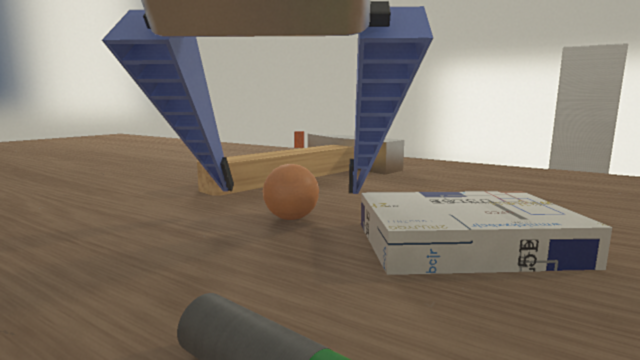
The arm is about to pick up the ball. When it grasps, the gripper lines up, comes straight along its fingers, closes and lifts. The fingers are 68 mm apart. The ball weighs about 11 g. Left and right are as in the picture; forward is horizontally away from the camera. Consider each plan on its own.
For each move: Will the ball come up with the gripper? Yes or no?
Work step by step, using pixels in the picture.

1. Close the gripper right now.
Open fingertips: [233, 187] and [348, 190]
Their height above the table: 18 mm
Way in: clear.
The fingers overlap it by 16 mm from their tips.
Width at the pads: 31 mm
Once gripped, the pads press on it head-on.
Weight: about 11 g
Center of mass: [291, 191]
The pads can hold that.
Answer: Yes

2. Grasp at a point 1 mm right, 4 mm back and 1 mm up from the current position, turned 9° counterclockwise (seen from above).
Open fingertips: [231, 189] and [350, 187]
Their height above the table: 19 mm
Way in: clear.
The fingers overlap it by 13 mm from their tips.
Width at the pads: 30 mm
Once gripped, the pads press on it about 15° from head-on.
Weight: about 11 g
Center of mass: [291, 191]
The pads can hold that.
Answer: Yes
